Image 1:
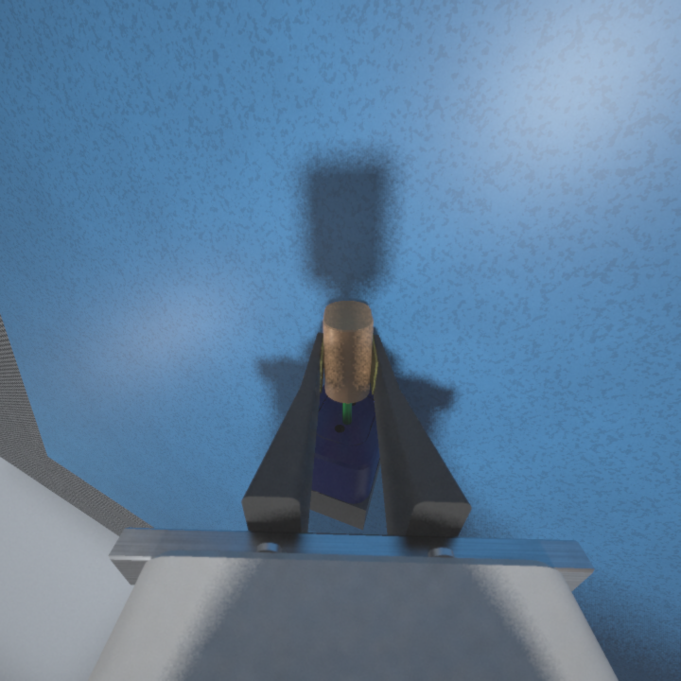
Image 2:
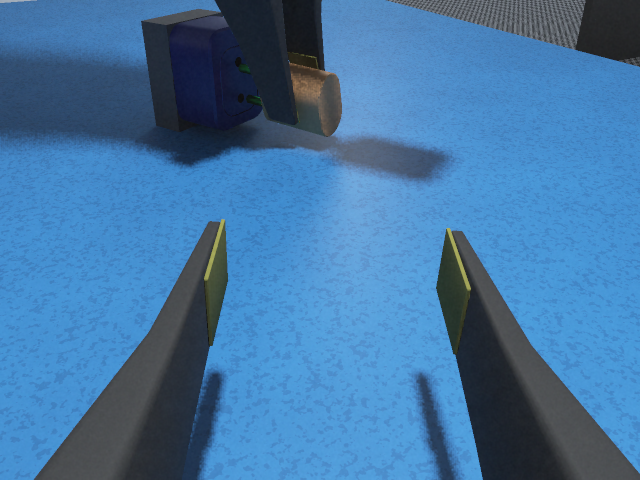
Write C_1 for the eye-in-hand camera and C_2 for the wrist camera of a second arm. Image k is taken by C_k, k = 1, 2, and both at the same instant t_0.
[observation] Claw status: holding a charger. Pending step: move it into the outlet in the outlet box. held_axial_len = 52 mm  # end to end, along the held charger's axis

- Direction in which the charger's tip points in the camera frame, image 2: [-0.86, -0.32, 0.41]
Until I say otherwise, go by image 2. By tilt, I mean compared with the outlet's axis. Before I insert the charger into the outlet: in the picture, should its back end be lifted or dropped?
Lifted
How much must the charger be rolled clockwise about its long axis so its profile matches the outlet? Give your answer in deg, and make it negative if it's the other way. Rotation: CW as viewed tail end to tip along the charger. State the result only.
19
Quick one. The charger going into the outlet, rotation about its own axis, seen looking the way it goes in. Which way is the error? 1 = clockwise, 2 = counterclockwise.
2
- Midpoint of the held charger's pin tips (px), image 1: (346, 409)
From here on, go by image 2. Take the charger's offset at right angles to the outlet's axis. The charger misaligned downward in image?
Yes
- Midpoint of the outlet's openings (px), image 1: (345, 414)
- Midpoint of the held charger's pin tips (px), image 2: (244, 83)
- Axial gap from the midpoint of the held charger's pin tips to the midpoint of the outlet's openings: 3 mm
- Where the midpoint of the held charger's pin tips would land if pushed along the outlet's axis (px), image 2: (239, 82)
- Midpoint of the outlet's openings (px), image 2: (239, 80)
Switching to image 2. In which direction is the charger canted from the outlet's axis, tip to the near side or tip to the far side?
Near side
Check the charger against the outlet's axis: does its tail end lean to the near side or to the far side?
Far side
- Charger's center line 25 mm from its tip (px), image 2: (284, 93)
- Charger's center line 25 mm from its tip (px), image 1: (347, 367)
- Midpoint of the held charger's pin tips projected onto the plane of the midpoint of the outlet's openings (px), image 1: (346, 413)
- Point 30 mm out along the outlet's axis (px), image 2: (285, 89)
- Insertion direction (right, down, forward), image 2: [-0.83, -0.29, 0.49]
